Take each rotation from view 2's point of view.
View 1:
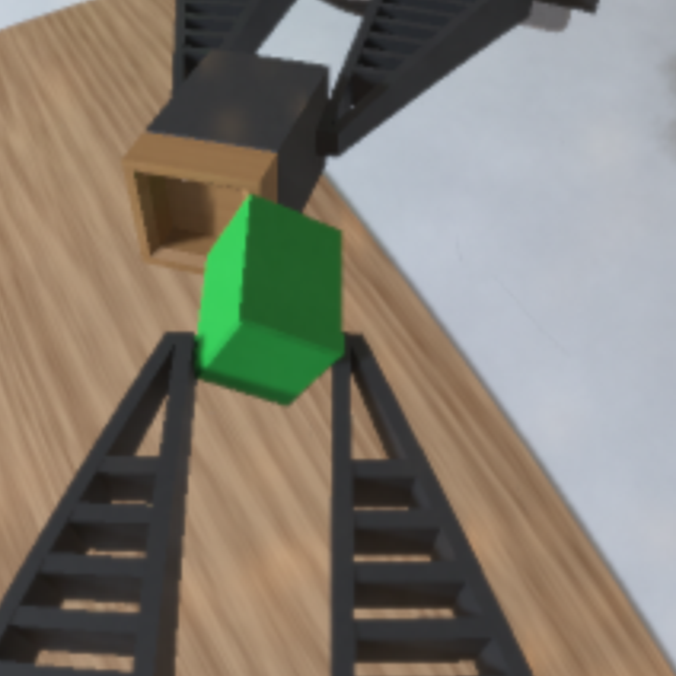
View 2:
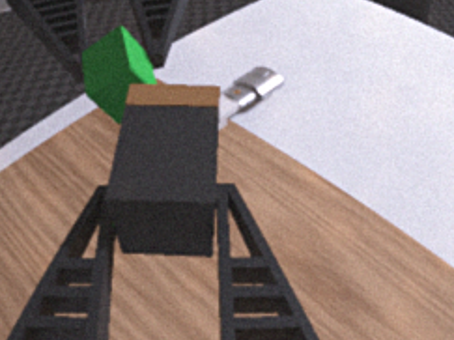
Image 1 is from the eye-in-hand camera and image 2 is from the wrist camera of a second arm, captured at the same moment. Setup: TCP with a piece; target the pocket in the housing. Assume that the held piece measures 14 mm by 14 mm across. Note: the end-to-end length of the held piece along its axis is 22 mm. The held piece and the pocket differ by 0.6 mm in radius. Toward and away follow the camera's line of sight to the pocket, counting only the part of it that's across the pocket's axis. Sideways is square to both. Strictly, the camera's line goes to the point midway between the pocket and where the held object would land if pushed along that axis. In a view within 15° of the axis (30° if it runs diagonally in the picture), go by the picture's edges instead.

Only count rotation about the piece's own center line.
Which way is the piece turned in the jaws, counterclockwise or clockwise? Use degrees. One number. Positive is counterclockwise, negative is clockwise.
30
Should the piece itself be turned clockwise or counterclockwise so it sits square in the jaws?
clockwise
